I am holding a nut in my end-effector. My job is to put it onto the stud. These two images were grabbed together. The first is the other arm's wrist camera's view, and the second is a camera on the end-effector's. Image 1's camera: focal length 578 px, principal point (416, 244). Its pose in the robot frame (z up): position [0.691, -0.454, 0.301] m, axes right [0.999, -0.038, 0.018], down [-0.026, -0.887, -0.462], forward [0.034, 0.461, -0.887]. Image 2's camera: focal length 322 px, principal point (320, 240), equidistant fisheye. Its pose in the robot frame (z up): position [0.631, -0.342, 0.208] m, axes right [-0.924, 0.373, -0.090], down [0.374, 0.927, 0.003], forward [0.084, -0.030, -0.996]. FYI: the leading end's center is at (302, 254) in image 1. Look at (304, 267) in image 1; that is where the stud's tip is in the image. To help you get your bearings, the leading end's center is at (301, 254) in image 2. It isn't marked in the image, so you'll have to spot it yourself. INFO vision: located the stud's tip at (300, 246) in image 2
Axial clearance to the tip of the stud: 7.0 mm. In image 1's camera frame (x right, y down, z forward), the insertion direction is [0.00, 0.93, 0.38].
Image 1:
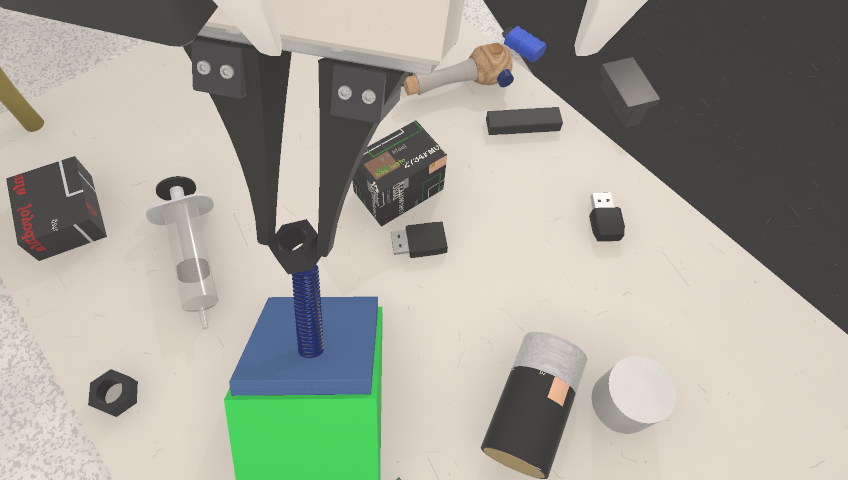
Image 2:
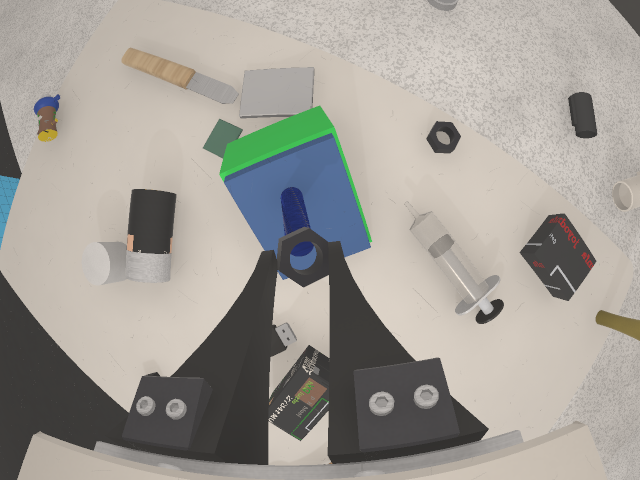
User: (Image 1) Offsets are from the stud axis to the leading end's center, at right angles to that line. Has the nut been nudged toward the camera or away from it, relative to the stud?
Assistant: Toward it

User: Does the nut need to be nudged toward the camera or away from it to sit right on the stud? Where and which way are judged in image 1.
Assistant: Away from it

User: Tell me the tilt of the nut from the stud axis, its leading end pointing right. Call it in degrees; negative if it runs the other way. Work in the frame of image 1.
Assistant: 21

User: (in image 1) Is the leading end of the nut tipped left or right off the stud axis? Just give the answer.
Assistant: Right

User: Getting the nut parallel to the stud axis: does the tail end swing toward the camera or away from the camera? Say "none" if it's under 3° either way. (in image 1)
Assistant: Away

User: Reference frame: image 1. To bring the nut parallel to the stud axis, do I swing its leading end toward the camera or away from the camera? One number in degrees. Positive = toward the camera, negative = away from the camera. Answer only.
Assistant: 25
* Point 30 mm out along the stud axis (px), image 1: (299, 201)
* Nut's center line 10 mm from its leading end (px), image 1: (292, 239)
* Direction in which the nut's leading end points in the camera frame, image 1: [0.27, 0.61, 0.74]
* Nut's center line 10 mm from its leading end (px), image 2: (306, 258)
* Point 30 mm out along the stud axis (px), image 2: (310, 300)
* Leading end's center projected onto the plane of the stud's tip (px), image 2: (299, 243)
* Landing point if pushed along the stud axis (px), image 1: (303, 269)
